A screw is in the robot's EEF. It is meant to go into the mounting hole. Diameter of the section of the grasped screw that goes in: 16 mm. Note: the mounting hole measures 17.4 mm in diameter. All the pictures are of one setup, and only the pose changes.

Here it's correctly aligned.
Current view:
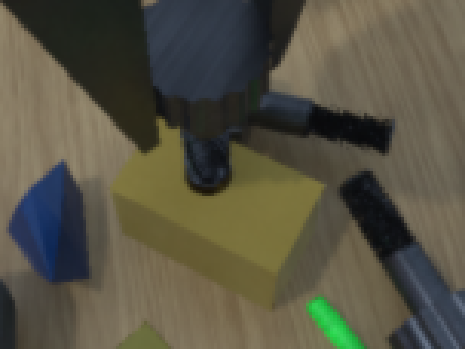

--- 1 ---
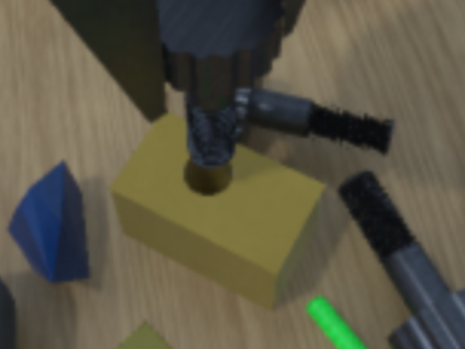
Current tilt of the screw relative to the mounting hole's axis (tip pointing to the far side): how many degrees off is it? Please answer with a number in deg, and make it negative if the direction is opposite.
-3

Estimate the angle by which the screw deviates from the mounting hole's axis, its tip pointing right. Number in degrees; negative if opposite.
-1

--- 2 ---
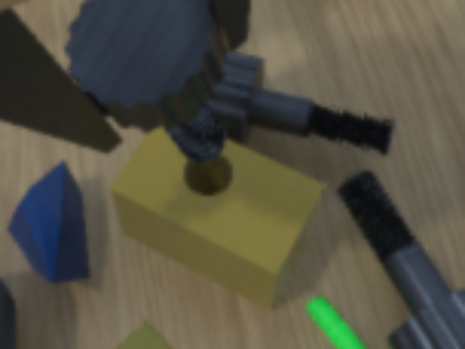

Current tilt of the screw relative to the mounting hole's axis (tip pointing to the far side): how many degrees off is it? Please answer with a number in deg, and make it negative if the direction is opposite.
7

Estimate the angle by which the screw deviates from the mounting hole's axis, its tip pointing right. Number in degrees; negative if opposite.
11

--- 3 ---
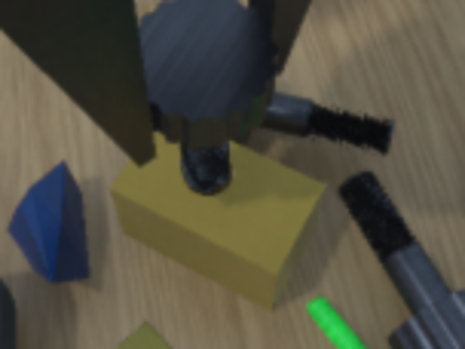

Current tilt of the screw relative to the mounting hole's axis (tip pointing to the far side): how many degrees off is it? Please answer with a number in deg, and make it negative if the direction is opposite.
3

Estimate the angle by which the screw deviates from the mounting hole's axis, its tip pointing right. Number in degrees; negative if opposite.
-1

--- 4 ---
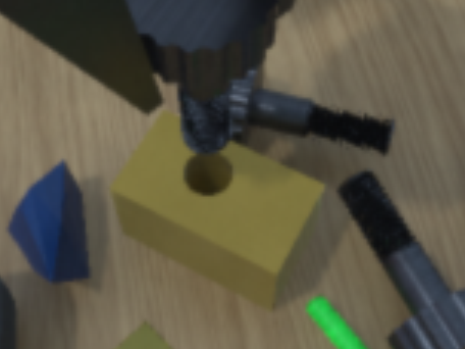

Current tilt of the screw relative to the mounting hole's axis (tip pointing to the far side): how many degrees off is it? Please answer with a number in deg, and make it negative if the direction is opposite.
0

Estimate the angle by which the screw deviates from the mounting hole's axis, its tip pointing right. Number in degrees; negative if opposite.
0
